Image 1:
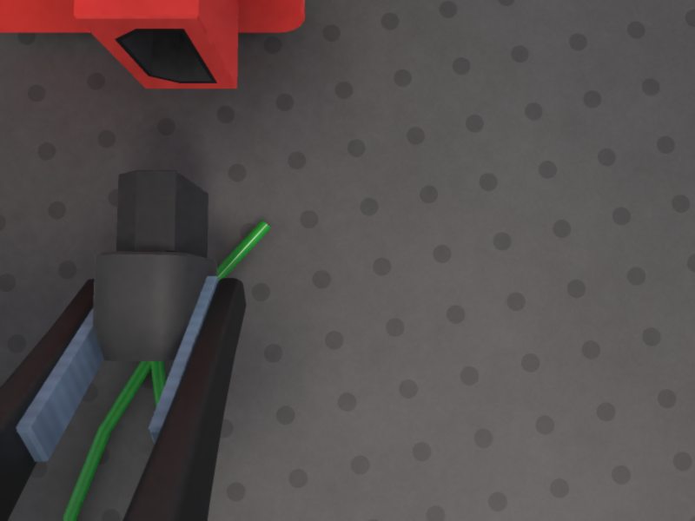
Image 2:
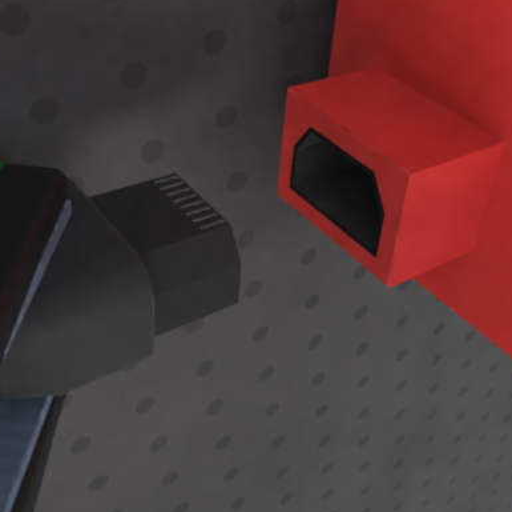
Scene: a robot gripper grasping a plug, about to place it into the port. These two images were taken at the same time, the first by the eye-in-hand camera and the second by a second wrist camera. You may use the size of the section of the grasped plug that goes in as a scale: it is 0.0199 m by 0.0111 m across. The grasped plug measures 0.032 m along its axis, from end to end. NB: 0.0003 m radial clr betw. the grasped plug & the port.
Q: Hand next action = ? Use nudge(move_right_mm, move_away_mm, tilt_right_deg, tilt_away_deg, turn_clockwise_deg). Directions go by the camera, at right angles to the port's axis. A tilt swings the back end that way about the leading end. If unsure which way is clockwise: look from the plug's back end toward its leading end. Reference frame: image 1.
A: nudge(0.0, 0.0, 0, 0, 0)

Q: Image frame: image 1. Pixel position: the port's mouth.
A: [167, 58]

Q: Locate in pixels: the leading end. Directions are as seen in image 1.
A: [164, 182]

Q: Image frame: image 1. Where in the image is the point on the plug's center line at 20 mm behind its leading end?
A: [162, 289]

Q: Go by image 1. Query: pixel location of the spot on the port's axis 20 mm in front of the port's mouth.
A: [165, 162]

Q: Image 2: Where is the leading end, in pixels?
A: [201, 230]

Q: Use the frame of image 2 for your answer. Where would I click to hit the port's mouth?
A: [335, 185]

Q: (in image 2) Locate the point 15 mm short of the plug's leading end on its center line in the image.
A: [99, 264]

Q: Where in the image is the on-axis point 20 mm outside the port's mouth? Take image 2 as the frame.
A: [225, 222]

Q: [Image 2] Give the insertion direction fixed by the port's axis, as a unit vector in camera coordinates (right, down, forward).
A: [0.78, -0.28, 0.56]

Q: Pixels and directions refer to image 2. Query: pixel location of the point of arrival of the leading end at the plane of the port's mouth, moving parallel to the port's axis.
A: [335, 185]

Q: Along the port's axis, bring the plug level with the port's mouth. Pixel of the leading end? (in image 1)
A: [167, 58]
